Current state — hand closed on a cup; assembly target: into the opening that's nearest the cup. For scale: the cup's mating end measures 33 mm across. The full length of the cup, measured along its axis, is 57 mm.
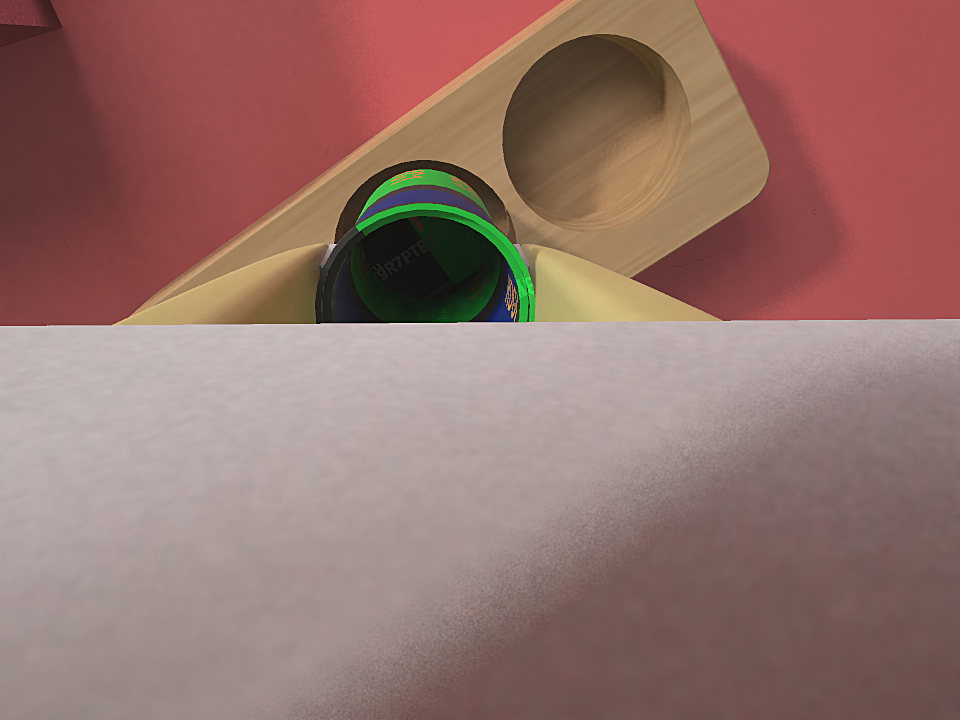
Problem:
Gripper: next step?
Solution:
It's lined up and straight, so push it straight in.
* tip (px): [425, 237]
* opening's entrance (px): [426, 253]
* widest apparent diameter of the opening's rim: 183 px
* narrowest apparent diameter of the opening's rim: 177 px
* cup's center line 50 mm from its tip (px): [426, 301]
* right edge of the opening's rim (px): [517, 252]
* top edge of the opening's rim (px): [423, 160]
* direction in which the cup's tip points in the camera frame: [-0.07, -0.39, 0.92]
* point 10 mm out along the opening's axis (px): [426, 264]
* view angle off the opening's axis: 15°

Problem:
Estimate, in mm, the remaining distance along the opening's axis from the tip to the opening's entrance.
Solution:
Hard to tell from nearly end-on: roughly 0 to 14 mm. A side view would help.
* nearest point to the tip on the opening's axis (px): [426, 253]
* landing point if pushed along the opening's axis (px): [425, 237]
